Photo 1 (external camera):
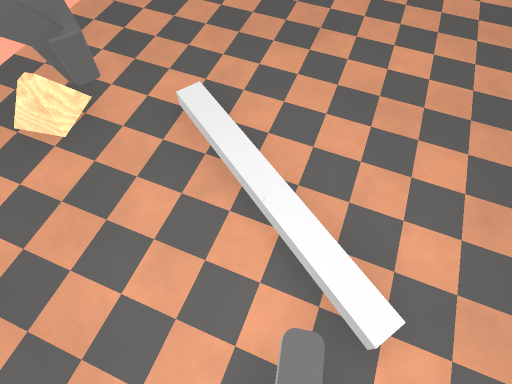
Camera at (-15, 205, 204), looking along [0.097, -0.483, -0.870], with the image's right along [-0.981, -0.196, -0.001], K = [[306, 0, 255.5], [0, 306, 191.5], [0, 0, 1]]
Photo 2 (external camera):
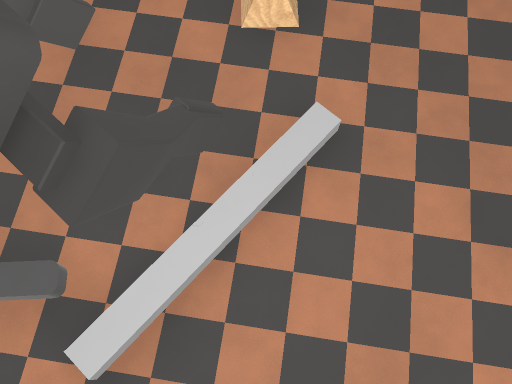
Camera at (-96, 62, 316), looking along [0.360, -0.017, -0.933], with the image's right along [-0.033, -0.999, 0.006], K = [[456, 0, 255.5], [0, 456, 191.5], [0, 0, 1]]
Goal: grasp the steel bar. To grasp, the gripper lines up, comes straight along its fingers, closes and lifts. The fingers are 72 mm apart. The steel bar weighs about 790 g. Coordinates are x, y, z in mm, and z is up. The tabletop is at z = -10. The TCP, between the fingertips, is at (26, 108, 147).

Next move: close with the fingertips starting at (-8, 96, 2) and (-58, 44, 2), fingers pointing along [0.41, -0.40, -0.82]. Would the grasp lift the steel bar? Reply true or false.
false
